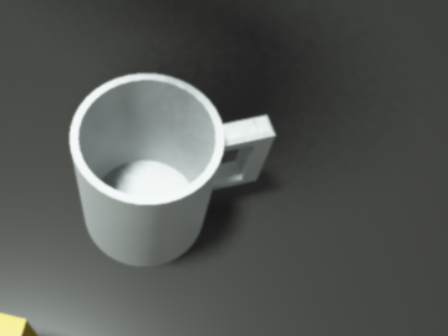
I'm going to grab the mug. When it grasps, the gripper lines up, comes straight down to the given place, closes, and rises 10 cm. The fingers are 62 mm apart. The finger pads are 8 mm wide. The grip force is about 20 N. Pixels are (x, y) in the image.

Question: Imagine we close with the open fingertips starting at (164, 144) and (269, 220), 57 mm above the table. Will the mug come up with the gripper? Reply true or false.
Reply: true
